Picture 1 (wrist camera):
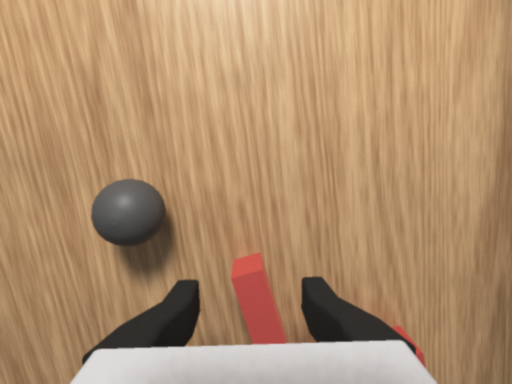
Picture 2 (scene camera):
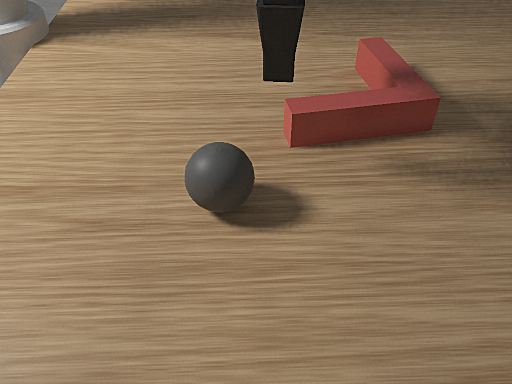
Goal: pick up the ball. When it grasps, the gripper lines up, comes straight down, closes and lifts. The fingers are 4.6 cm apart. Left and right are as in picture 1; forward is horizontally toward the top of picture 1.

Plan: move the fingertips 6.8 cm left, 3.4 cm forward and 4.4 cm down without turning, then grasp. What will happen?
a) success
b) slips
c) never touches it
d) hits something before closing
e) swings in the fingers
a

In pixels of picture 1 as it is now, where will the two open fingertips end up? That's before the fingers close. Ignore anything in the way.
[93, 203] and [173, 202]

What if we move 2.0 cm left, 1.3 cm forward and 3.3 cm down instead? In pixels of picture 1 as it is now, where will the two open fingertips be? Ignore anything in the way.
[172, 243] and [254, 241]

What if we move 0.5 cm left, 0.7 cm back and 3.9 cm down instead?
[203, 271] and [280, 270]
